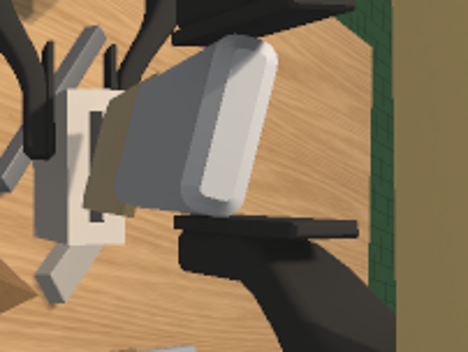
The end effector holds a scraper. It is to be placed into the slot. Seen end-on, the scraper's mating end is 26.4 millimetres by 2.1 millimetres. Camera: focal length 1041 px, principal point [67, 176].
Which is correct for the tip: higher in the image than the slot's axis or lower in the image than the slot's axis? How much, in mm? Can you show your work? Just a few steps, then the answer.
Tip at [95, 156], slot at [96, 167]
Gap along the axis ≈ 7.1 mm
Pushed straight in, it lands at [88, 157]
Its miss has a component of 9.9 px up in the image
Scale that way ≈ 3.98 px/mm
Offset = 9.9 / 3.98 = 2.5 mm
Final answer: Higher, 2.5 mm
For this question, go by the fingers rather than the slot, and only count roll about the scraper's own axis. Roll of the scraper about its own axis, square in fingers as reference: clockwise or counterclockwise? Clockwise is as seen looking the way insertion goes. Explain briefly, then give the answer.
Across its tip, its midline runs from [85, 194] to [105, 117]
Square in the fingers, that would run from [96, 195] to [95, 116]
So it's rolled about 15° clockwise
Final answer: Clockwise
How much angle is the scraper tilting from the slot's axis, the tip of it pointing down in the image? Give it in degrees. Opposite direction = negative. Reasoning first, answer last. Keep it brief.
Tip at [95, 156]
50 mm back along its center line: [128, 148]
If it were straight, that would be at [158, 148]
The difference has a component of 0.3 px down in the image
At about 5.07 px/mm, that's 0.3 / 5.07 = 0.1 mm
Its back end leans asin(0.1 / 50) = 0° that way
Final answer: 0
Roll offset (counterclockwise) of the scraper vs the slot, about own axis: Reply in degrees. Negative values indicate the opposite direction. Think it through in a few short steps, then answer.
Across its tip, its midline runs from [85, 194] to [105, 117]
Matched to the slot, that would run from [96, 195] to [95, 116]
So it's rolled about 15° clockwise
Final answer: -15
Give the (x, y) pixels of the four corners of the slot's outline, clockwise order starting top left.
[88, 111], [102, 111], [103, 222], [89, 222]
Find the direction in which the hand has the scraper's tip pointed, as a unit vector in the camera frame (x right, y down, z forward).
[-0.10, 0.01, 0.99]
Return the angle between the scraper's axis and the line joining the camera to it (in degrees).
8 deg
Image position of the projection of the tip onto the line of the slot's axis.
[103, 166]
